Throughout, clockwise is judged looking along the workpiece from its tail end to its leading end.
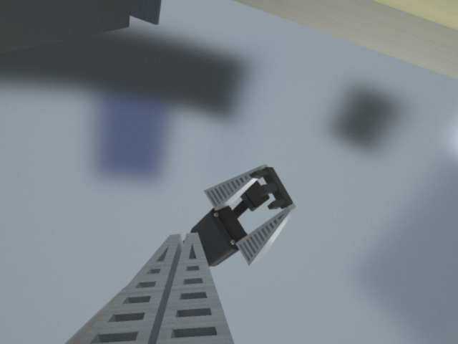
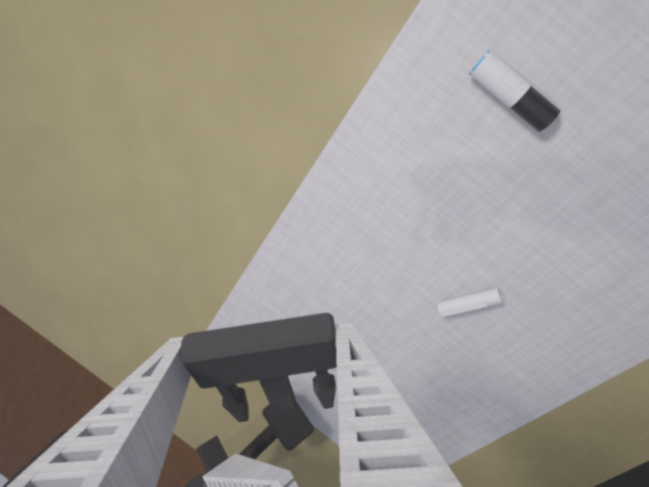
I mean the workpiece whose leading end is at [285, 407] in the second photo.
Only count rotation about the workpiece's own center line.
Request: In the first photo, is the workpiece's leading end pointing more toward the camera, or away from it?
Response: Toward

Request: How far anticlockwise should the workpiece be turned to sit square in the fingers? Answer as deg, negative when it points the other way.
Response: -5.0

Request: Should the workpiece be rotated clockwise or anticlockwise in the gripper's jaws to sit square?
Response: Clockwise
